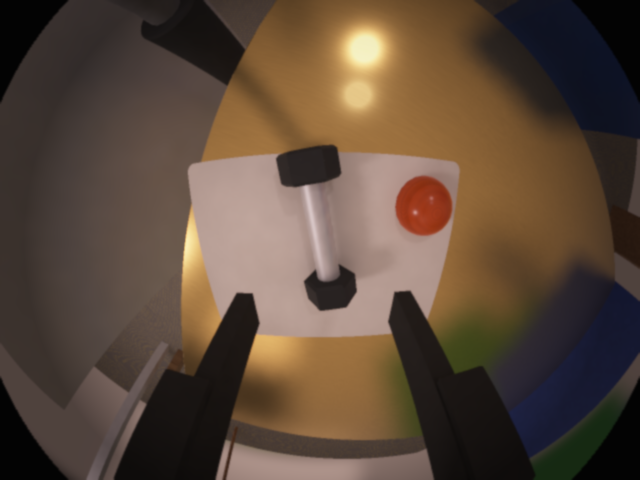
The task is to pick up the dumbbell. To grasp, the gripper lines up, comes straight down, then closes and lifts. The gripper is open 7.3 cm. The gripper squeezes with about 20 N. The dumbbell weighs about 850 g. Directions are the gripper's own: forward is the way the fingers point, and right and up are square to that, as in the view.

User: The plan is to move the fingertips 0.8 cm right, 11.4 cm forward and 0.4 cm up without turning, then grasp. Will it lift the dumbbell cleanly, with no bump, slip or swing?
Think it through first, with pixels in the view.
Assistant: Open fingertips: (294, 230) and (367, 230)
Their height above the table: 2.2 cm
Way in: clear.
The fingers overlap it by 1.5 cm from their tips.
Width at the pads: 2.5 cm
Once gripped, the pads press on it head-on.
Weight: about 850 g
Center of mass: (320, 232), 0.1 cm horizontally from the middle of where it's gripped
The pads can hold that.
Answer: Yes.
